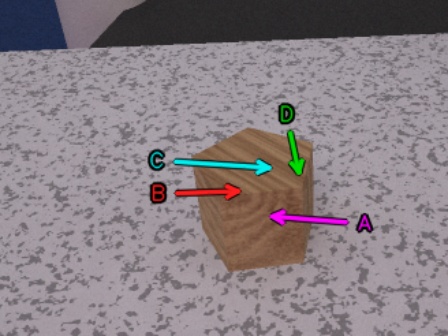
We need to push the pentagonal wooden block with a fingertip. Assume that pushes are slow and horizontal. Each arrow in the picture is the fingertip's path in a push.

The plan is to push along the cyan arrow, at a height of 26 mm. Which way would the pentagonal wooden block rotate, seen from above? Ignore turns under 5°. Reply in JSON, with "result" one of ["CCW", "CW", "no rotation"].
{"result": "CW"}

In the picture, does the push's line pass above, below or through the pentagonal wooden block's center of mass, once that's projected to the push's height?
Above it

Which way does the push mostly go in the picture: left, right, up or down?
right
